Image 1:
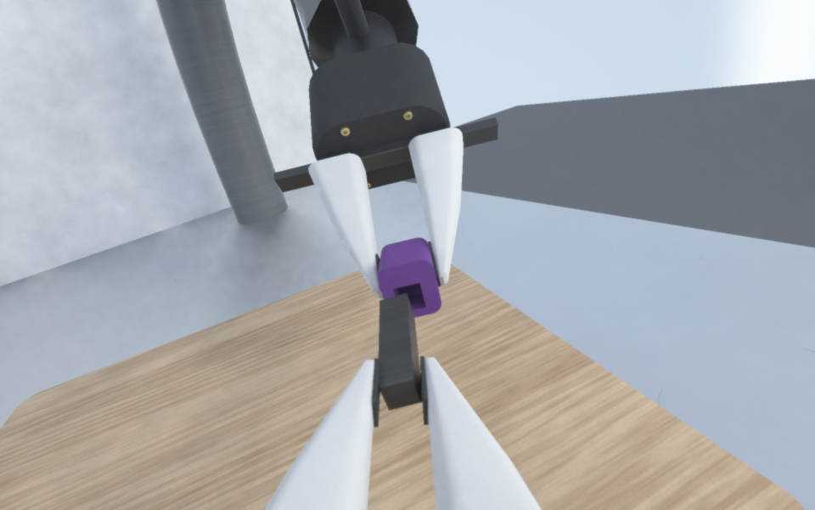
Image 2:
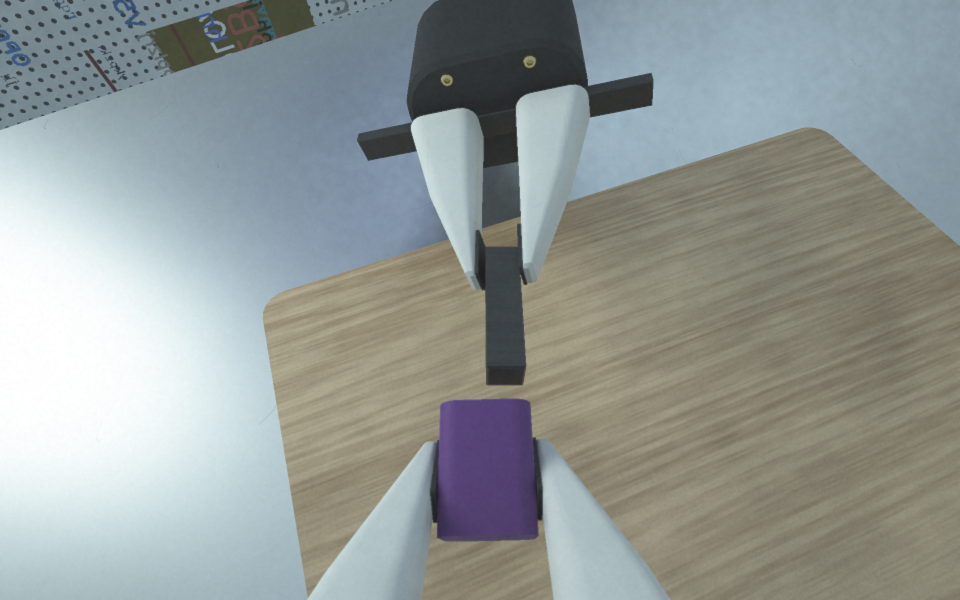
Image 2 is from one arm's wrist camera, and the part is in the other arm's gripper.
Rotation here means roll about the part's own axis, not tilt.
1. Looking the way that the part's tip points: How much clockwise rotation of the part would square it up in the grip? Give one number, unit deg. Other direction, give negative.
14.3

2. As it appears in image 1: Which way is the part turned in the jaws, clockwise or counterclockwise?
Counterclockwise

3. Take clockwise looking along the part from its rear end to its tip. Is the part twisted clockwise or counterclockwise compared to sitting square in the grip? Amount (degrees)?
Counterclockwise, 14.3°
